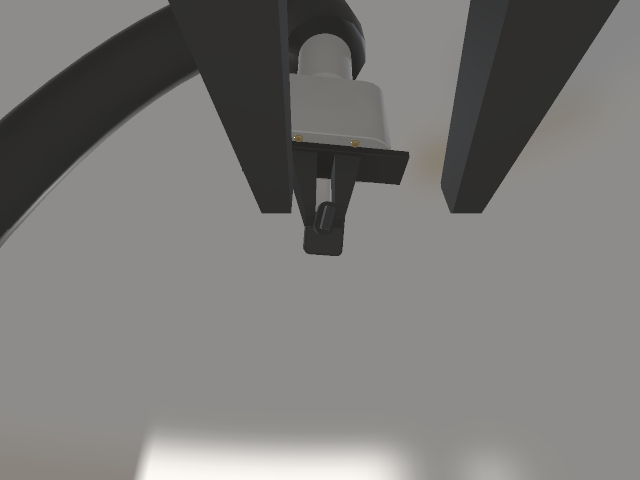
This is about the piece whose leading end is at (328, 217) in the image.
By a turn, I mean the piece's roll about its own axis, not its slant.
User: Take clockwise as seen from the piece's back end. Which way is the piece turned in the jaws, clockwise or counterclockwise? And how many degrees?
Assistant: Counterclockwise, 10°
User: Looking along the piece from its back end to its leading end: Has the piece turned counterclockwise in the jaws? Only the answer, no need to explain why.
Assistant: Yes
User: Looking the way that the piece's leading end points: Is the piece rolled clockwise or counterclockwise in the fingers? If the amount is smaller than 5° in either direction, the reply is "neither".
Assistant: Counterclockwise
